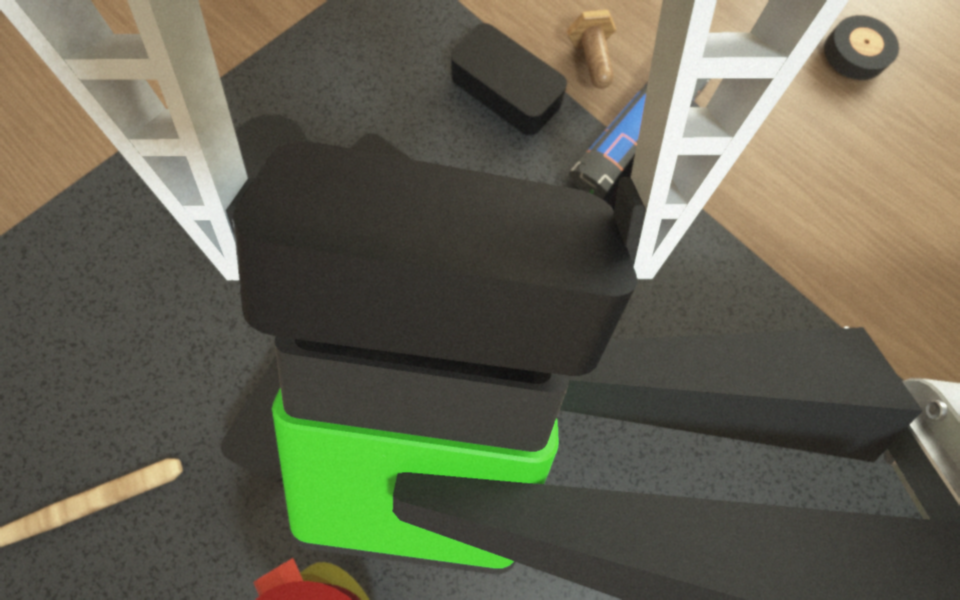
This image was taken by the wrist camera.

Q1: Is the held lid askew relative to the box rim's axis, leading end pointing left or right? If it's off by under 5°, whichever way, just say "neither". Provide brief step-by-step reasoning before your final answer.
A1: Leading end at (432, 295)
10 mm back along its center line: (440, 250)
If it were straight, that would be at (437, 249)
The difference has a component of 3.5 px right
At about 5.93 px/mm, that's 3.5 / 5.93 = 0.6 mm
Its rear end leans asin(0.6 / 10) = 3° that way, so its leading end points left
So: neither
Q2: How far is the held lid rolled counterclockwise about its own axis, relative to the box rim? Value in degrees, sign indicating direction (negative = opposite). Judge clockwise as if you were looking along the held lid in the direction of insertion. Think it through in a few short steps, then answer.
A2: Across its leading end, its midline runs from (261, 269) to (590, 318)
Matched to the box rim, that would run from (265, 262) to (592, 327)
So it's rolled about 4° counterclockwise
So: 4
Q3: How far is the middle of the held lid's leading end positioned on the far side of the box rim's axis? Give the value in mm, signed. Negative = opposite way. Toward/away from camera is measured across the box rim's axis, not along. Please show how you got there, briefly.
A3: Leading end at (432, 295), box rim at (430, 326)
Gap along the axis ≈ 10.4 mm
Pushed straight on, it lands at (427, 337)
Its miss has a component of 11.3 px closer to the camera
Scale that way ≈ 3.49 px/mm
Offset = 11.3 / 3.49 = 3.2 mm
So: -3.2
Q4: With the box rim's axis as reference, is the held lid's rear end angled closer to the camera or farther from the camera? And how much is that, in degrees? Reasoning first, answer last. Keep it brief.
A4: Leading end at (432, 295)
10 mm back along its center line: (440, 250)
If it were straight, that would be at (437, 249)
The difference has a component of 0.6 px closer to the camera
At about 3.34 px/mm, that's 0.6 / 3.34 = 0.2 mm
Its rear end leans asin(0.2 / 10) = 1° that way, so its leading end points farther from the camera
So: Closer, 1°
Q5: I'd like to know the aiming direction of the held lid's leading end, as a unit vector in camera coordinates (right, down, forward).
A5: [-0.19, 0.75, 0.63]
